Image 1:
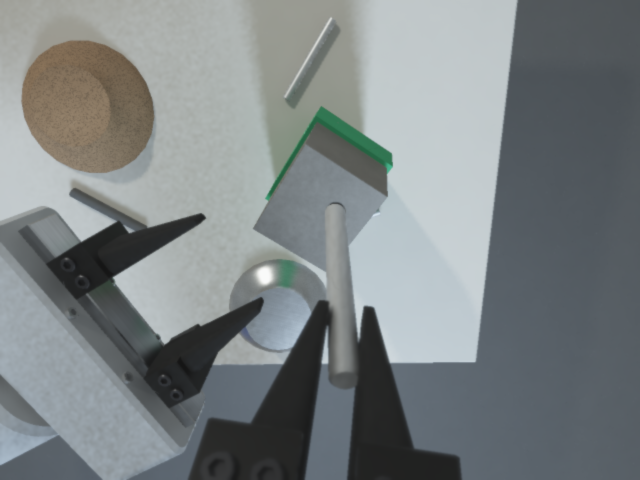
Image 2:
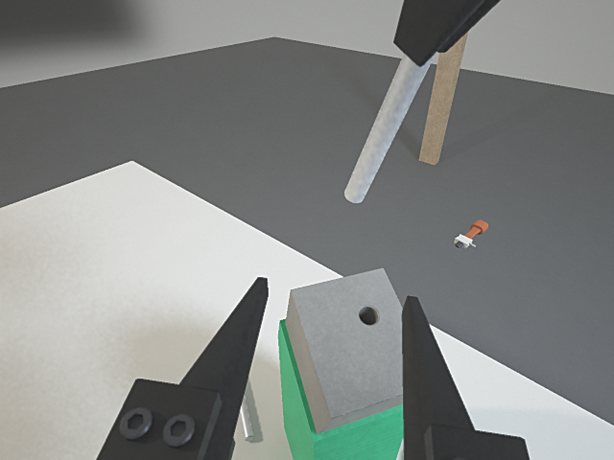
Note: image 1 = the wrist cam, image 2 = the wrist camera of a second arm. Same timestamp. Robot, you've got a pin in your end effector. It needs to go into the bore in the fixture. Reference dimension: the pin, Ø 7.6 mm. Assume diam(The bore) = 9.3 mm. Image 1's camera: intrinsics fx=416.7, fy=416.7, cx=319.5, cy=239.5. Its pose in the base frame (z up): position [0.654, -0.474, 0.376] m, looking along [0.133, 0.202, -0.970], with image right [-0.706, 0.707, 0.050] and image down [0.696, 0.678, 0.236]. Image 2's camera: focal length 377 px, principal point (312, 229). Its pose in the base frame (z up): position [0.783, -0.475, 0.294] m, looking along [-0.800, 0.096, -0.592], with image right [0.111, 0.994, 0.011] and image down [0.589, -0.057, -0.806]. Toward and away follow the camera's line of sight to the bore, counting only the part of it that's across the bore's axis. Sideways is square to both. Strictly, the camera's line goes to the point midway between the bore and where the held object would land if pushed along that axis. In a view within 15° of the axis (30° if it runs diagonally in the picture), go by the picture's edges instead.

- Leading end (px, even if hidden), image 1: (334, 211)
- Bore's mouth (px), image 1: (335, 210)
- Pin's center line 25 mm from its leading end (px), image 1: (337, 248)
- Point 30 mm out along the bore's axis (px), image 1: (329, 238)
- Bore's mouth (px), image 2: (368, 315)
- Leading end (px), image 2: (353, 197)
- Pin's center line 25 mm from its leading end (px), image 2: (377, 145)
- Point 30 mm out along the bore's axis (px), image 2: (386, 286)
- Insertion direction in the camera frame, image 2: [-0.12, 0.58, 0.81]
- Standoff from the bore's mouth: 59 mm
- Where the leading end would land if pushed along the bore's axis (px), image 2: (329, 272)
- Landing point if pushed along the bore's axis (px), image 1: (346, 160)
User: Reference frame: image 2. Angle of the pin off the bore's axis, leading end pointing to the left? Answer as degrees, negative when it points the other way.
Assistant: 5
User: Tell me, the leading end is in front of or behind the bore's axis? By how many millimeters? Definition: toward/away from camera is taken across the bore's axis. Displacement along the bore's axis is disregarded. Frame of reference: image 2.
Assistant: 12 mm behind
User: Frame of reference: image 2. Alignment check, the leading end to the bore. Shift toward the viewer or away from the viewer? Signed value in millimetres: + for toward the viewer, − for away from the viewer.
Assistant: 12
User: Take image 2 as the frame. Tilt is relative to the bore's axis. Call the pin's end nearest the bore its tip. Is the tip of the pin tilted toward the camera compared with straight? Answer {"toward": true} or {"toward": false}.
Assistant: {"toward": true}
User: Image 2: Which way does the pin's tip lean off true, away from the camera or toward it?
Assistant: Toward
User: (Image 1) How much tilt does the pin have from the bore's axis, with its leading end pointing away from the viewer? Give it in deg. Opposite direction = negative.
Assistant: -1
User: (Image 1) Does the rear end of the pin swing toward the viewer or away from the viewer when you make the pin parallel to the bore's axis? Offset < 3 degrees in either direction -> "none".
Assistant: none
